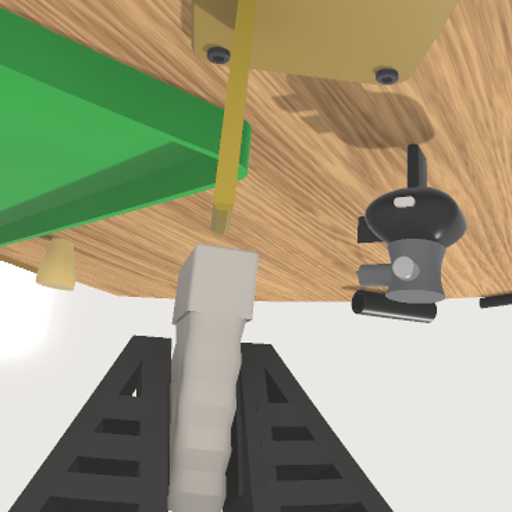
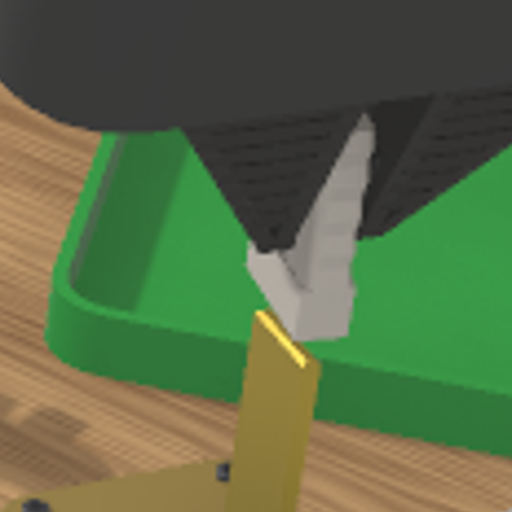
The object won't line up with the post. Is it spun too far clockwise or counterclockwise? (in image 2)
It's spun 8° too far clockwise.
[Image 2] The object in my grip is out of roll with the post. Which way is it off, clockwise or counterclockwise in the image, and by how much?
Clockwise, by 8°.
